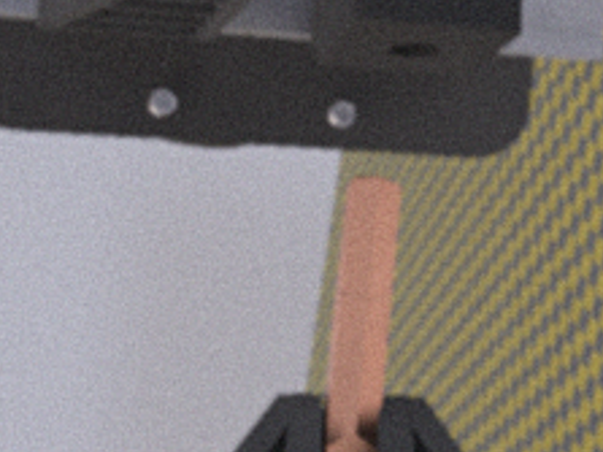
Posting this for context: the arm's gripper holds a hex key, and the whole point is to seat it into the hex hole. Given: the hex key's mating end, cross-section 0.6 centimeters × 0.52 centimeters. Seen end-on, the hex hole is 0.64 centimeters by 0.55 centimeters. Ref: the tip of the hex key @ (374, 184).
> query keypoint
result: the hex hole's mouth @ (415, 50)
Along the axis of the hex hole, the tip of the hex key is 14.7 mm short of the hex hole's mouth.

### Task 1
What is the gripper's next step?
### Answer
Tilt the hex key's tail end 4 degrees to the right and 12 degrees further from the camera, pivoting on its tip. Move the hex key 4.2 mm to the right and 1.3 mm further from the camera. Then guide it straight in.
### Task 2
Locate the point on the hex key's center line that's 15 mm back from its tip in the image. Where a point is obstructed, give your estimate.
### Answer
(360, 321)
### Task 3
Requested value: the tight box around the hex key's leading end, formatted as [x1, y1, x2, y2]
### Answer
[347, 174, 400, 193]
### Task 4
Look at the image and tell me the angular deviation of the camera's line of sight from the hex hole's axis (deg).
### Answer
75
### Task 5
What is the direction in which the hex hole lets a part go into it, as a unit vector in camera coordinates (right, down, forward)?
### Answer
[0.02, -0.99, 0.12]
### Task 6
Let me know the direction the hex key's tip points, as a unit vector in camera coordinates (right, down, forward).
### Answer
[0.10, -0.94, 0.32]
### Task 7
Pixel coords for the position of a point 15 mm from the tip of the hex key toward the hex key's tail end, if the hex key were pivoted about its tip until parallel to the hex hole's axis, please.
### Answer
(371, 327)
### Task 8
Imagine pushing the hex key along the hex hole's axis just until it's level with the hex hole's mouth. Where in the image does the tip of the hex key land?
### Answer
(376, 46)
